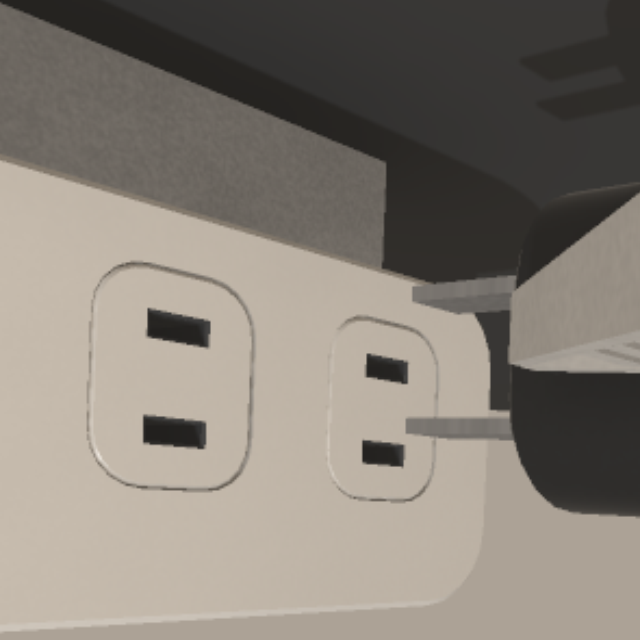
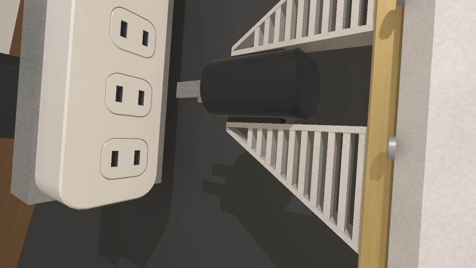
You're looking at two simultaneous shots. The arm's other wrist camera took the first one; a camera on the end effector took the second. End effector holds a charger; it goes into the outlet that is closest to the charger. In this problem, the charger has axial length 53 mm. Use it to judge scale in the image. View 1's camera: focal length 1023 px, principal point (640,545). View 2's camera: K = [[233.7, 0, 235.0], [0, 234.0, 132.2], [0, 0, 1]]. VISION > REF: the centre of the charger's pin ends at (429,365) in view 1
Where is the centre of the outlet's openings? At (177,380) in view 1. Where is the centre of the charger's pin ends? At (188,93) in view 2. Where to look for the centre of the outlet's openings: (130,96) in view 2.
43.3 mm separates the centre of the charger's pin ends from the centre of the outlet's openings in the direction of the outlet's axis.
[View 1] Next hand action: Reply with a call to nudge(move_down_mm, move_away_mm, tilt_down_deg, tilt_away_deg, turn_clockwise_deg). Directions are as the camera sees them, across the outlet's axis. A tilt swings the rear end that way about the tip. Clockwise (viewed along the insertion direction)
nudge(0.3, 0.0, 0, 0, 0)
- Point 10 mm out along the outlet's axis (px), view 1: (226,378)
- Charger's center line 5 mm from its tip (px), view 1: (466,363)
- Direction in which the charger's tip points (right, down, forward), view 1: [-0.83, -0.06, 0.55]
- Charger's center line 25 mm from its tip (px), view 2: (235,90)
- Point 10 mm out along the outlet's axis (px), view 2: (141,95)
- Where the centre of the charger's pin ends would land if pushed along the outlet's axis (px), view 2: (131,96)
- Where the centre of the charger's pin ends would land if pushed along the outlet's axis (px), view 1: (177,378)
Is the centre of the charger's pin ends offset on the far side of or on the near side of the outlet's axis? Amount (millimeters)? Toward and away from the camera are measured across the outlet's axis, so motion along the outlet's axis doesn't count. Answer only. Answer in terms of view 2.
0.3 mm to the far side
